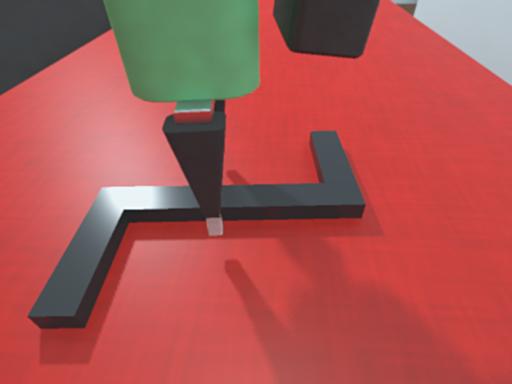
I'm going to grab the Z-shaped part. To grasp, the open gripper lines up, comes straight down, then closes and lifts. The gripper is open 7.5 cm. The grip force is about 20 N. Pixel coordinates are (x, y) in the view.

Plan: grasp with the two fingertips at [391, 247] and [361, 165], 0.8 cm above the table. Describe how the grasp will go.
The fingers miss it, and close on air.
